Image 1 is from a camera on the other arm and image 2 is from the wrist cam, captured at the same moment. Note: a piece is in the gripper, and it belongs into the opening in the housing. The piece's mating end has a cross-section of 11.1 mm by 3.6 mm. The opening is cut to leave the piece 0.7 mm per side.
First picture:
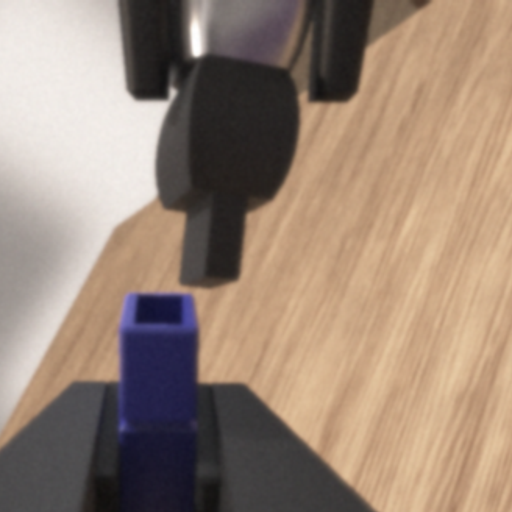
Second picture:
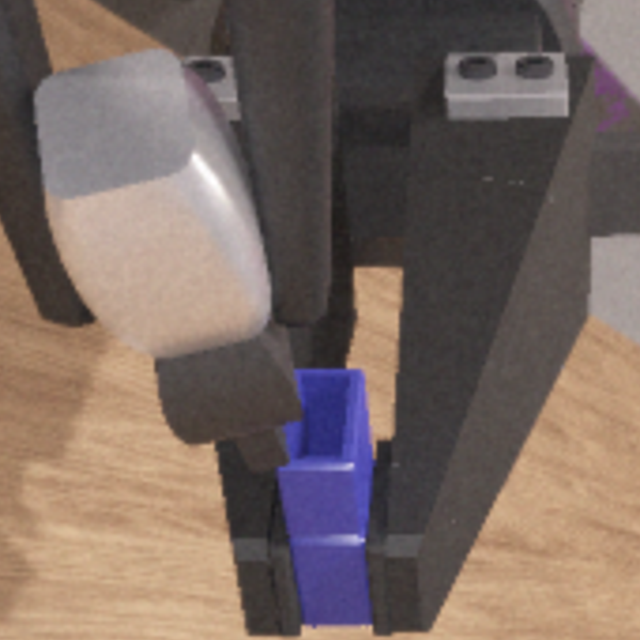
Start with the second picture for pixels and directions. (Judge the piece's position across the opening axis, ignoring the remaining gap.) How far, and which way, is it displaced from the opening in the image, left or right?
5.4 mm left

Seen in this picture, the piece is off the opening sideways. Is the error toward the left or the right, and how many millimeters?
Toward the left, 5.4 mm

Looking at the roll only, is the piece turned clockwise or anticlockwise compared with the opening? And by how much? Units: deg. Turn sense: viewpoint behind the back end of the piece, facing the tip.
11 degrees anticlockwise

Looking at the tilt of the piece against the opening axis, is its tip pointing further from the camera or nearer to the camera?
Further

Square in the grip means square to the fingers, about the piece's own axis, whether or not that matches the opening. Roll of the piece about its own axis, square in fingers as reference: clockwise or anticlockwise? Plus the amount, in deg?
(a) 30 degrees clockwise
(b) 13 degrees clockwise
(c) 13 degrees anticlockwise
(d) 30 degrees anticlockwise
c

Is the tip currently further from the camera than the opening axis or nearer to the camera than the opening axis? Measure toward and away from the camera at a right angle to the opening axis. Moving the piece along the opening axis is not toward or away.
Nearer

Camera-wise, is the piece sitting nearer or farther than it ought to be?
nearer
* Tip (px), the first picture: (207, 283)
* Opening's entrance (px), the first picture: (159, 308)
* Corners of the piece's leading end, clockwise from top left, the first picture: (179, 285), (204, 276), (238, 281), (209, 289)
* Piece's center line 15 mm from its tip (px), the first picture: (222, 139)
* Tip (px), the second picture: (264, 422)
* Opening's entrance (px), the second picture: (320, 415)
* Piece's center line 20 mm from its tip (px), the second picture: (202, 299)
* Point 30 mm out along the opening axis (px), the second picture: (281, 136)
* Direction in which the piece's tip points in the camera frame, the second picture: [0.08, 0.41, 0.91]
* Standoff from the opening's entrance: 2.0 mm
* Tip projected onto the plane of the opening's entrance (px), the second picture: (267, 437)
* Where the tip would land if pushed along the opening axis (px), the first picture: (206, 301)
